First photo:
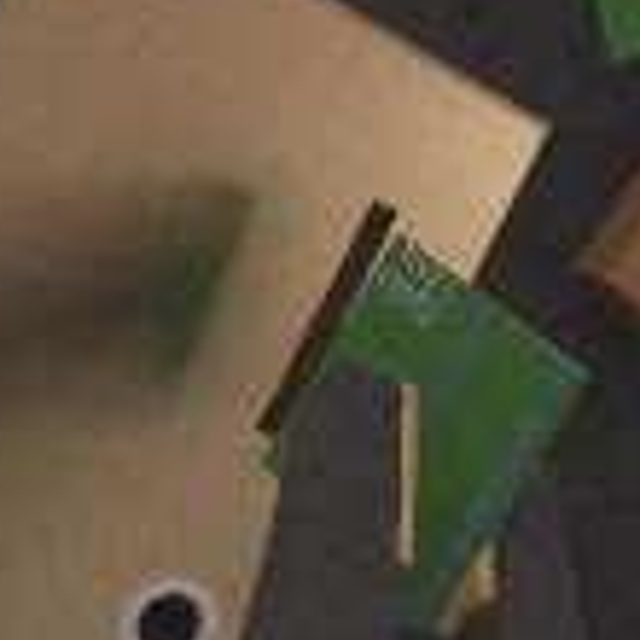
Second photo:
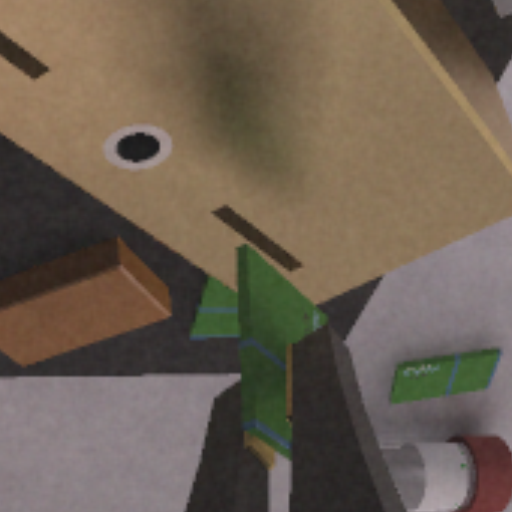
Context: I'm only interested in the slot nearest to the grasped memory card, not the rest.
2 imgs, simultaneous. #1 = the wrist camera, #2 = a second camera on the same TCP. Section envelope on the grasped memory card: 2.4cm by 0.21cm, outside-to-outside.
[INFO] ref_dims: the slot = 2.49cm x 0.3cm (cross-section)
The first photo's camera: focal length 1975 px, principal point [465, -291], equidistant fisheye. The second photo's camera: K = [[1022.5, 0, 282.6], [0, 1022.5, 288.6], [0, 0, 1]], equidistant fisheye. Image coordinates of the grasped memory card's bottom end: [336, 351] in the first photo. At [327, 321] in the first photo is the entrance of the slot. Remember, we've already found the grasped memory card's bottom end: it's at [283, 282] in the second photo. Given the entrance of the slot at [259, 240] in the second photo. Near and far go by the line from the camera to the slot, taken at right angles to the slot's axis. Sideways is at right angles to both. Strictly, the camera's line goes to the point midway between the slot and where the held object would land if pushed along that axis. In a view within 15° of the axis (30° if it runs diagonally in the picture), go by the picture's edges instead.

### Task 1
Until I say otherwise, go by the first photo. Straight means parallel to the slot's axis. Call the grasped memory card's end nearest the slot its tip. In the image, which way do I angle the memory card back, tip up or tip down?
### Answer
Tip down

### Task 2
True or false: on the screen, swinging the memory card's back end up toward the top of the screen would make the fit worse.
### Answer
False

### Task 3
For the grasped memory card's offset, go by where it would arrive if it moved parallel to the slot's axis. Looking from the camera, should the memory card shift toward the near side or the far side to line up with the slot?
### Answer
Far side

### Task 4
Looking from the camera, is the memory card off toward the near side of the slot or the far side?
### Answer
Near side
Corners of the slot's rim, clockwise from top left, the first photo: [374, 198], [399, 211], [280, 442], [254, 430]
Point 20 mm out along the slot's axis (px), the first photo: [423, 373]
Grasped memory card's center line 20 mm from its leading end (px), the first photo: [432, 441]
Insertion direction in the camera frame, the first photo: [-0.47, 0.05, 0.88]
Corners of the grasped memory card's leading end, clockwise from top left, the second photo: [235, 247], [246, 241], [326, 314], [315, 319]
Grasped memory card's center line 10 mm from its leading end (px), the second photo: [286, 333]
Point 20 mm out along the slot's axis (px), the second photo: [278, 342]
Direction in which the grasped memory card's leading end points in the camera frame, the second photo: [-0.06, -0.80, 0.60]
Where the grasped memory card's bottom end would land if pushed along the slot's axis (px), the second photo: [272, 226]
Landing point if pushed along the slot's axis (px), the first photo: [286, 323]

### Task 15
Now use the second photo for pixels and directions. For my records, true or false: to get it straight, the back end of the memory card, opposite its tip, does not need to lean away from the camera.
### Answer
False

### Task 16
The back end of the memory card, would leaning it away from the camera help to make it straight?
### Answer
Yes
